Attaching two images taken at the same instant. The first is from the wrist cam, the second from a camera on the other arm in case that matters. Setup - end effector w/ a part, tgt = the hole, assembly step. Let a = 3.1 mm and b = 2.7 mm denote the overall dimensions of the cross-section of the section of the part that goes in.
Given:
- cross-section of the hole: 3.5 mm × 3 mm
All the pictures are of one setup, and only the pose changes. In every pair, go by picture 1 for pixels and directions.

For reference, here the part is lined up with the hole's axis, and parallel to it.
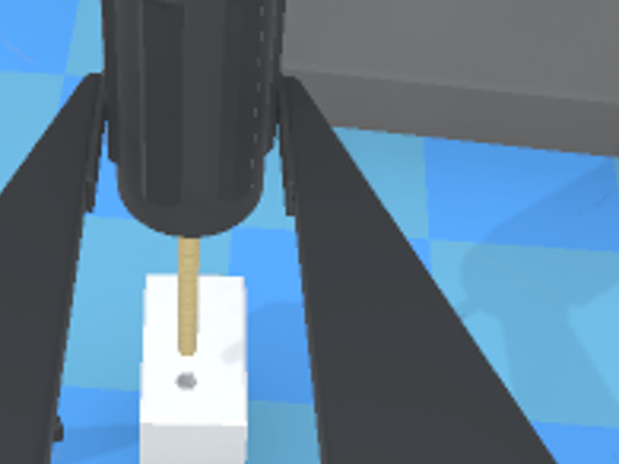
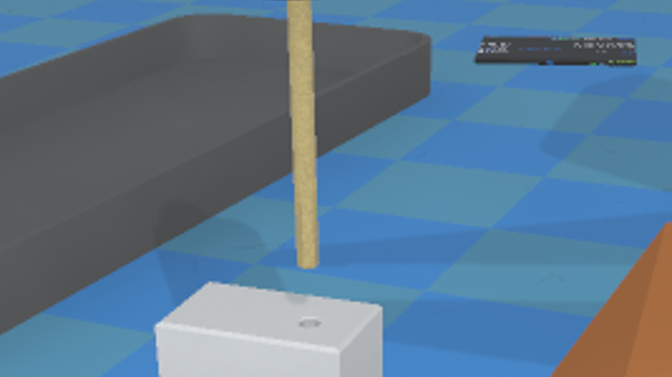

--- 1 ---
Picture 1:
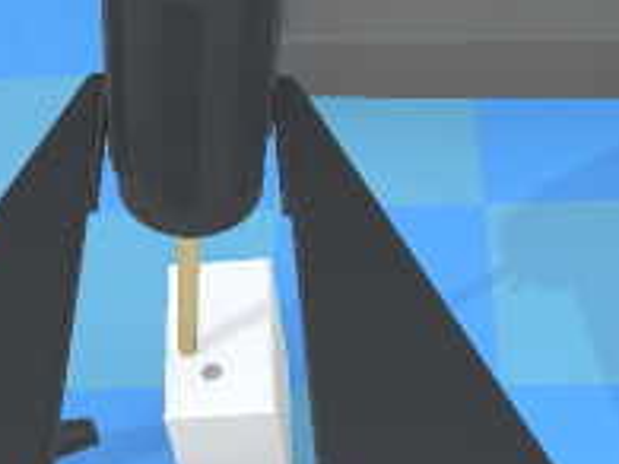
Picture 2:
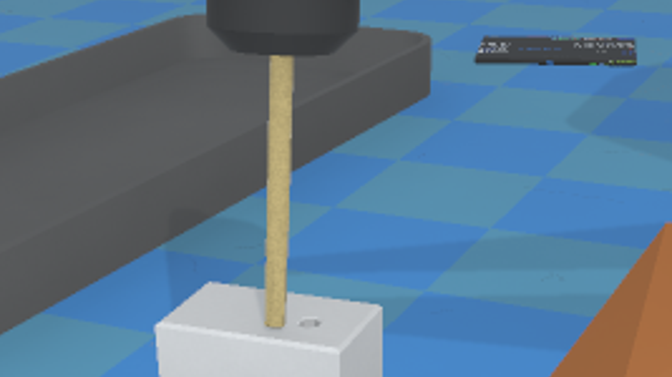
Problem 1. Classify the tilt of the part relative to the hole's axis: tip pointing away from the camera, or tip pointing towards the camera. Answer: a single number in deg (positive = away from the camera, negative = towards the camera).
2.1
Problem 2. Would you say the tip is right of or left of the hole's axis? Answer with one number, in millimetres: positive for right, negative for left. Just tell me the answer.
-2.9
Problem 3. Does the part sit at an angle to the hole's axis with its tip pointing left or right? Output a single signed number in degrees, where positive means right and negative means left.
-8.4

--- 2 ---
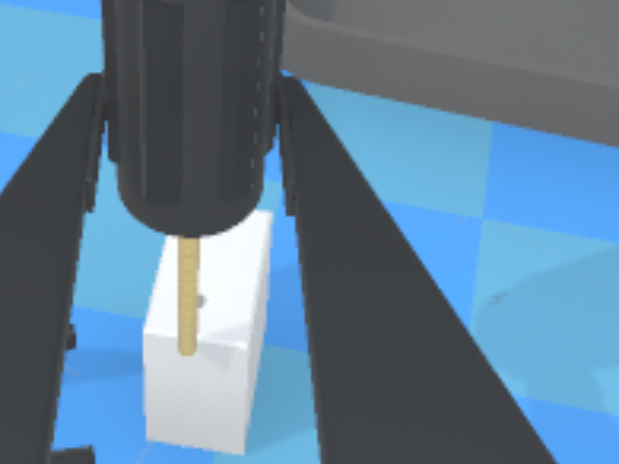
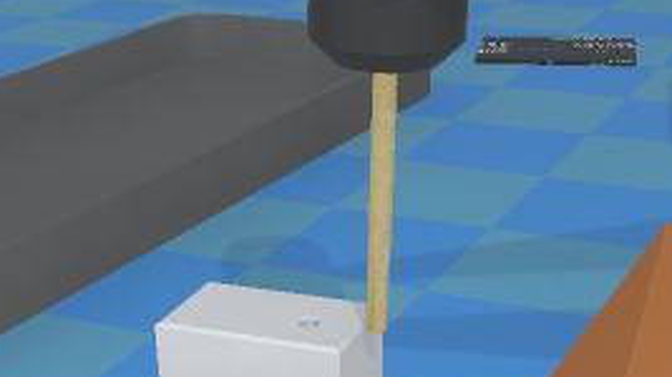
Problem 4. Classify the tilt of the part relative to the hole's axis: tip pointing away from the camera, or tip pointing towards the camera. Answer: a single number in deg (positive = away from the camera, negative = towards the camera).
2.3
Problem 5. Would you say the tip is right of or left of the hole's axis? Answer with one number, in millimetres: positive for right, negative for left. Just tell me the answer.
-1.4
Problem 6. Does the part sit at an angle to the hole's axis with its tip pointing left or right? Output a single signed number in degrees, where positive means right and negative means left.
-0.5
